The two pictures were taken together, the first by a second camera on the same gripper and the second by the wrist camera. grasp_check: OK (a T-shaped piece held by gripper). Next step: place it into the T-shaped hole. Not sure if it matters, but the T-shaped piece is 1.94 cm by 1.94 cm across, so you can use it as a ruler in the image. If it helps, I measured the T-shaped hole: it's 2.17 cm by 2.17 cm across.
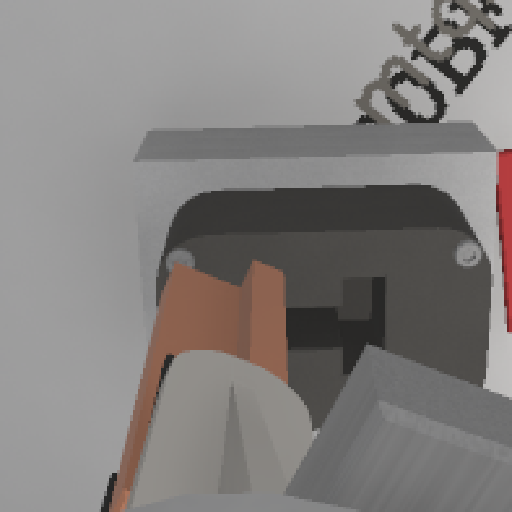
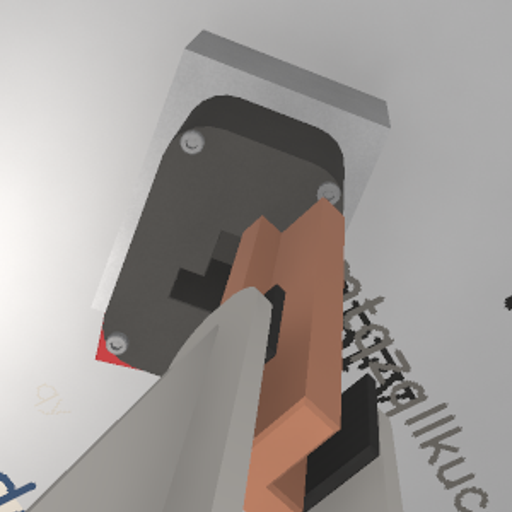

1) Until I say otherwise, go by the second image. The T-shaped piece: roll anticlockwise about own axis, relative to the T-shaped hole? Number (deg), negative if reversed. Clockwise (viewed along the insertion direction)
-25
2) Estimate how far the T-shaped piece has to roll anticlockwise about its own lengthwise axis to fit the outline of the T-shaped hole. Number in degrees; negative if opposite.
25
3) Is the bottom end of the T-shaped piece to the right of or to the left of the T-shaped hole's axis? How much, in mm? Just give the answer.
16 mm right
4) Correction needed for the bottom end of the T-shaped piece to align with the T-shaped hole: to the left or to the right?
left
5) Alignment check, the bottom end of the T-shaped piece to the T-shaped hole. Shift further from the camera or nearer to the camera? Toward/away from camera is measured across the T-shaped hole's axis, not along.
further
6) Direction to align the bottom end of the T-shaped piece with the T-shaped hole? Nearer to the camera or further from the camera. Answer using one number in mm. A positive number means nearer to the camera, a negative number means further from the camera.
-20
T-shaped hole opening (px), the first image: [331, 328]
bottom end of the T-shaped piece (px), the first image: [216, 295]
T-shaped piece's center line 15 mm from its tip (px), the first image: [212, 330]
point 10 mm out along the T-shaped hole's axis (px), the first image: [334, 350]
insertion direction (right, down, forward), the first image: [0.00, -0.23, 0.97]
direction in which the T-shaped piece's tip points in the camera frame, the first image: [0.00, -0.23, 0.97]
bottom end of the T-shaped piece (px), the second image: [303, 232]
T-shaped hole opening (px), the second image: [225, 275]
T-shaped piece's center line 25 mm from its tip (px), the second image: [296, 286]
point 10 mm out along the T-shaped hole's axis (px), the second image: [218, 296]
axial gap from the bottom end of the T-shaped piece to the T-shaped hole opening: 10 mm
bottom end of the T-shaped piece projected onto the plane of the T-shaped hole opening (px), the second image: [305, 215]
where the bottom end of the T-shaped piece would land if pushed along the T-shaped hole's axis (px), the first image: [218, 274]
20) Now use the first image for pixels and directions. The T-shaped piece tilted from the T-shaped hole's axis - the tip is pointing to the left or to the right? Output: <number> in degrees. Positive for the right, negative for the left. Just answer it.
0
